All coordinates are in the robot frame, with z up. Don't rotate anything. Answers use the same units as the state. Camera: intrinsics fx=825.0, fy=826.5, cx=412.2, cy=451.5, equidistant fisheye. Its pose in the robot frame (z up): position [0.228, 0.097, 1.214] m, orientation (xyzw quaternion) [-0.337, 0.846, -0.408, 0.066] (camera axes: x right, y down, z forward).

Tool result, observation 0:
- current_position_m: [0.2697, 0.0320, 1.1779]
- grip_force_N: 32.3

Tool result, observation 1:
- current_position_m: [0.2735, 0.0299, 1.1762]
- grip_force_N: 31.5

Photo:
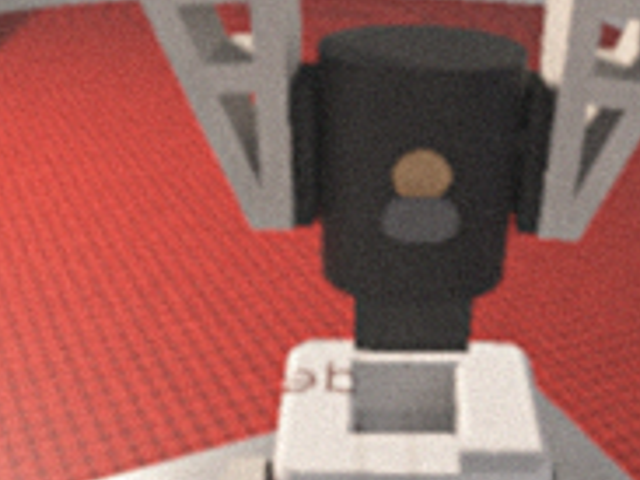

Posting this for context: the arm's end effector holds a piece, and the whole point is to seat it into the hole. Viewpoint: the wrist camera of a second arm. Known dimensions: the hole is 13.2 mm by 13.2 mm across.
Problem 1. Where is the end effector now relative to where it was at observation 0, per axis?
[0.0038, -0.0021, -0.0017]

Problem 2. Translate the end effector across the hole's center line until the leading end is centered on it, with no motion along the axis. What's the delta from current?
[-0.0001, 0.0000, 0.0000]
